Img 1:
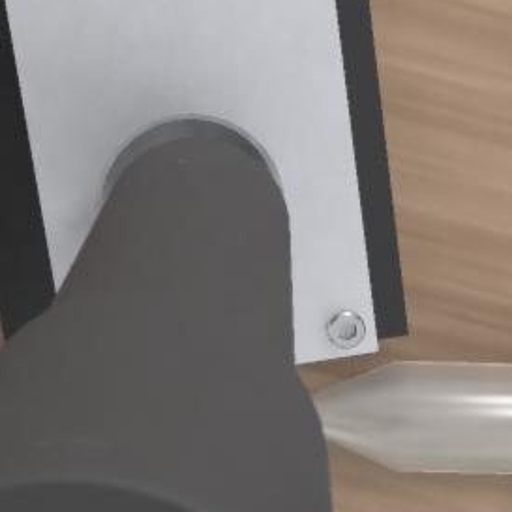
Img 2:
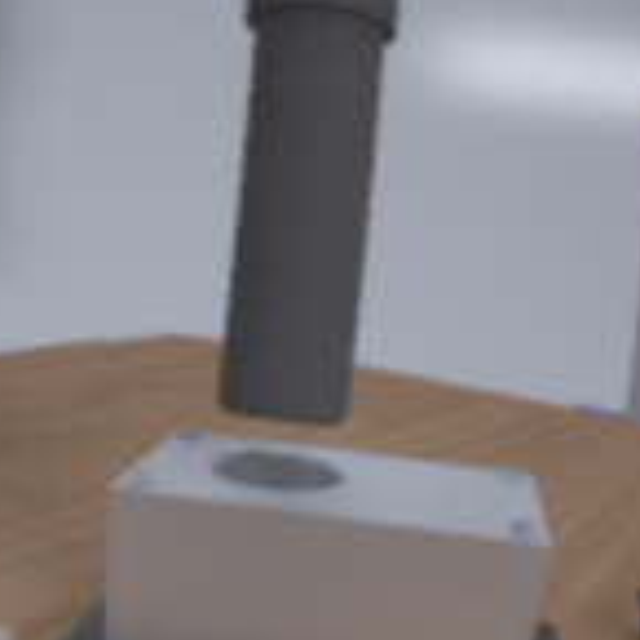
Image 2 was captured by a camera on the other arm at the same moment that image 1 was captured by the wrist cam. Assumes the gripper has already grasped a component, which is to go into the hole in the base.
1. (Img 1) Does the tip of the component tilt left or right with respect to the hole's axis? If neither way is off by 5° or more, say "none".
Right

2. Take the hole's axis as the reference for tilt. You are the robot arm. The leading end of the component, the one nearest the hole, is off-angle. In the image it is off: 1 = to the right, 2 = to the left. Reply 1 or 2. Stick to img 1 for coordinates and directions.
1

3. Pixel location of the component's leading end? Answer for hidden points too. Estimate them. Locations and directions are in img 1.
[196, 226]

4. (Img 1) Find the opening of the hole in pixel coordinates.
[189, 208]

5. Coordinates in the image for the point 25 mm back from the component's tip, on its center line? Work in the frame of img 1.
[186, 268]

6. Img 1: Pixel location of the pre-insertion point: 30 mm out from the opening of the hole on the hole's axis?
[207, 254]

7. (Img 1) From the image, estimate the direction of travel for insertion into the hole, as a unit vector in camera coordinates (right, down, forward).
[0.00, -0.21, 0.98]

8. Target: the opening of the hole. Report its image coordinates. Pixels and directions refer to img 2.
[277, 469]

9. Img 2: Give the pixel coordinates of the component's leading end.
[281, 417]

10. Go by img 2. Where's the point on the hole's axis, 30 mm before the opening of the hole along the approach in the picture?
[286, 344]

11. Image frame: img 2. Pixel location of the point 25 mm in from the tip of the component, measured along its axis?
[293, 311]

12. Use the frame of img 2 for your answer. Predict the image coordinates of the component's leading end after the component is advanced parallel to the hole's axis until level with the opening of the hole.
[277, 469]

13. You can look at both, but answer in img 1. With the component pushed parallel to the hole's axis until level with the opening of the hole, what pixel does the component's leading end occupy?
[189, 208]
